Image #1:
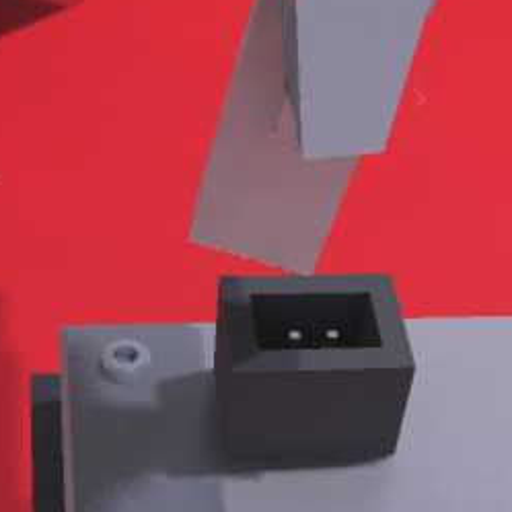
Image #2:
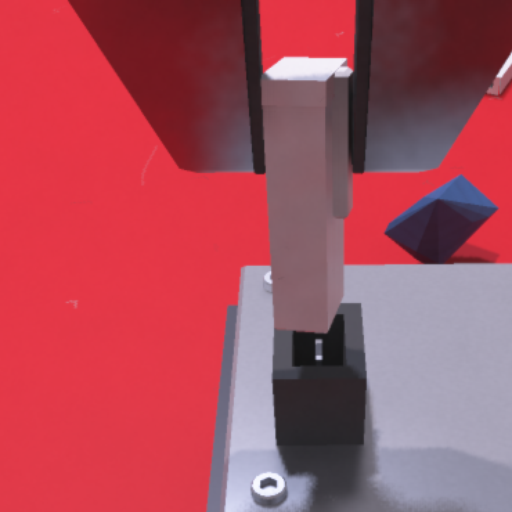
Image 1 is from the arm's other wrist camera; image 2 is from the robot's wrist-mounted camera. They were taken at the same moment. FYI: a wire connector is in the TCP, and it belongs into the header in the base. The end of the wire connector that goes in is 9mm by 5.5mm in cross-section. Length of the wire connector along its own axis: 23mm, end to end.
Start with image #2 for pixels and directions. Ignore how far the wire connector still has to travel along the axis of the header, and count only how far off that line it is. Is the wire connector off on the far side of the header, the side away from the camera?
No
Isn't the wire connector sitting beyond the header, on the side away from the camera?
No
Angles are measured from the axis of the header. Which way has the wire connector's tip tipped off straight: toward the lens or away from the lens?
Toward the lens, by 12°.
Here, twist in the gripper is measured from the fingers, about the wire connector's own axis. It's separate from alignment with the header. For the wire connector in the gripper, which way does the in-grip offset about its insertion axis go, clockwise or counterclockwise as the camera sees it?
clockwise
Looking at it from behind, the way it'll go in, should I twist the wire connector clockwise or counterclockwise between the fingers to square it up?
counterclockwise
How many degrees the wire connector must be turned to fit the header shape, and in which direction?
12° counterclockwise
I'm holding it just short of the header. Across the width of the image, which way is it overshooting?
To the left.
